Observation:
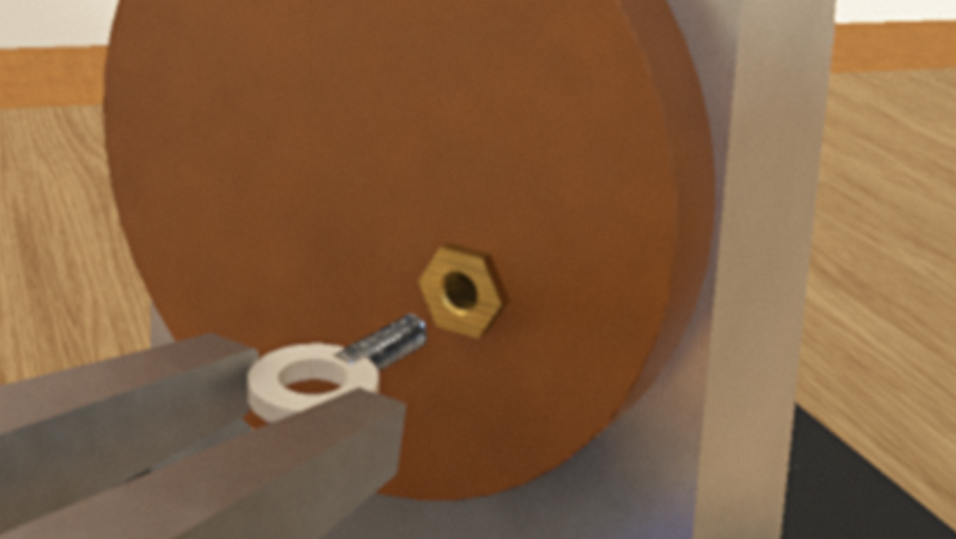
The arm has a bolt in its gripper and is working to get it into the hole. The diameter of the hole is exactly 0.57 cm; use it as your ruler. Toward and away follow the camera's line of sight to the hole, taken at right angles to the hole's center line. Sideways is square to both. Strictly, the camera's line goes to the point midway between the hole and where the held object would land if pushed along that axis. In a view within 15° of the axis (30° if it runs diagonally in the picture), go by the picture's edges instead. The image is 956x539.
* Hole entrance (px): [459, 292]
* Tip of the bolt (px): [414, 330]
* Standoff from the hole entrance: 9 mm
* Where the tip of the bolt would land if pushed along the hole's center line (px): [451, 308]

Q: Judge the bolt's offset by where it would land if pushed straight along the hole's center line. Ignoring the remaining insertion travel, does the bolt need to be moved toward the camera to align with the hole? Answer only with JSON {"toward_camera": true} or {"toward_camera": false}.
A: {"toward_camera": true}

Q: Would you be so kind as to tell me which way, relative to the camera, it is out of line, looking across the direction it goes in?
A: Away from the camera

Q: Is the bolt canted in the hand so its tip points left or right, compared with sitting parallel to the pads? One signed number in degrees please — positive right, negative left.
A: 7.9

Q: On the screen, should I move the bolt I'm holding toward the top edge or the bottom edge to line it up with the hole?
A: top

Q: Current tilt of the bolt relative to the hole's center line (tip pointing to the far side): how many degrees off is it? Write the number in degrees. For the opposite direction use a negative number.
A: -7.6

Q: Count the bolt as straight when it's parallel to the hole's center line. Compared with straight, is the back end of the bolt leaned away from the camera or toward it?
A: Away from the camera
